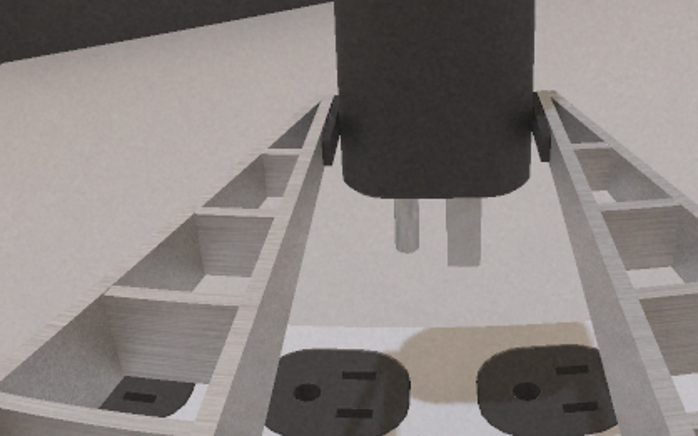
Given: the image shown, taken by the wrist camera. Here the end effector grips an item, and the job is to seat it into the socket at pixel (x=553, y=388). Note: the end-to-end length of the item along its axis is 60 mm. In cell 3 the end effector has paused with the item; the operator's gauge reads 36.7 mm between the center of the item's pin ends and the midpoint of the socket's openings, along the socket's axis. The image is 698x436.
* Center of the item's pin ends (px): (436, 248)
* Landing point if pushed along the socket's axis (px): (438, 381)
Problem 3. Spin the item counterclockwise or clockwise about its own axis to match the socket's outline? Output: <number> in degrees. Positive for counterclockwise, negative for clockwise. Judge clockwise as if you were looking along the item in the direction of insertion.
0
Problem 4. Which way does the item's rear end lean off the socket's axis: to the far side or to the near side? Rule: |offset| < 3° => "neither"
neither
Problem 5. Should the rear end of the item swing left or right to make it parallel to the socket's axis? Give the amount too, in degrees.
0°
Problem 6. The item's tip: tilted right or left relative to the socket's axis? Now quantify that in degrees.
0°
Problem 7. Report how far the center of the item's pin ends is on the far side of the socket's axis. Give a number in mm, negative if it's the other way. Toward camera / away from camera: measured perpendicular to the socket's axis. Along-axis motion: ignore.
2
